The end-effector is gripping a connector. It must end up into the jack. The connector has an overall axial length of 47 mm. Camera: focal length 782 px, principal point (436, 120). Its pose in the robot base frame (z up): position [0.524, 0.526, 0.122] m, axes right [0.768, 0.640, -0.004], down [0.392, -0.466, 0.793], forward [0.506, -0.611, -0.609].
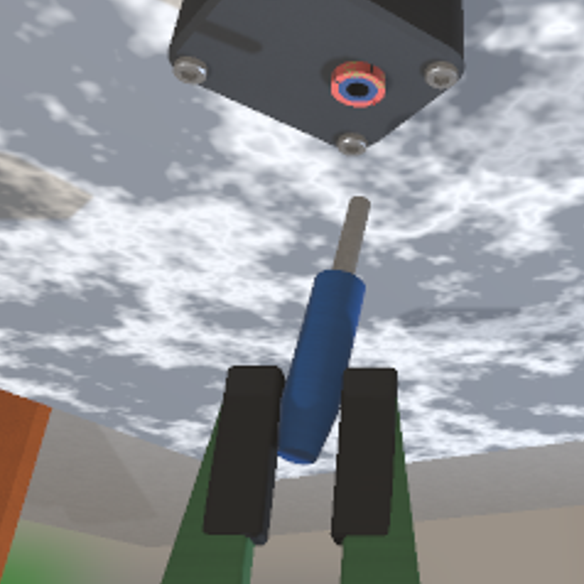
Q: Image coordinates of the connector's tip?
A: (360, 200)

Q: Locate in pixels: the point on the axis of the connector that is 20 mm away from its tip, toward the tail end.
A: (337, 294)

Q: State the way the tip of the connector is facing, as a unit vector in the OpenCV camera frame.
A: [0.13, -0.71, 0.70]

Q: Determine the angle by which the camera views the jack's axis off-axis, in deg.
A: 51

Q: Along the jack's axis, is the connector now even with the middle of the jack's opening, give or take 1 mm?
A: No

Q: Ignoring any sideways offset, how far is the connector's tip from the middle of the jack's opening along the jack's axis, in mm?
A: 23.2 mm

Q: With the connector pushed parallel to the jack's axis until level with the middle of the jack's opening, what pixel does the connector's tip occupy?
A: (368, 101)

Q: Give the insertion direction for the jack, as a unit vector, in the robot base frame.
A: [0.00, 0.00, -1.00]

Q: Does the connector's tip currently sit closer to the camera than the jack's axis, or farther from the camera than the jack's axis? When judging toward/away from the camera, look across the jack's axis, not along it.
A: Farther

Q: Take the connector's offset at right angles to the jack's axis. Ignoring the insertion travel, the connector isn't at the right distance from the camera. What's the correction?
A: Bring it closer to the camera.

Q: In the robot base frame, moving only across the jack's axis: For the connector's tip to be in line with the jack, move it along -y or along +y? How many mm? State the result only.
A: 1.7 mm +y

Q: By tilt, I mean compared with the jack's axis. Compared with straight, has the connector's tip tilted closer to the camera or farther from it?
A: Farther from the camera.

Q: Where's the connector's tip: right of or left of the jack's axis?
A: Right

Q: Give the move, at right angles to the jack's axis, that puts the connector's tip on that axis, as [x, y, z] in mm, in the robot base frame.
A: [-3.7, 1.7, 0.0]

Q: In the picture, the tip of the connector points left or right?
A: right

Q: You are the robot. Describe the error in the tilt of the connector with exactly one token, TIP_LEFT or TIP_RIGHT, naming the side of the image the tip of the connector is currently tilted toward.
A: TIP_RIGHT
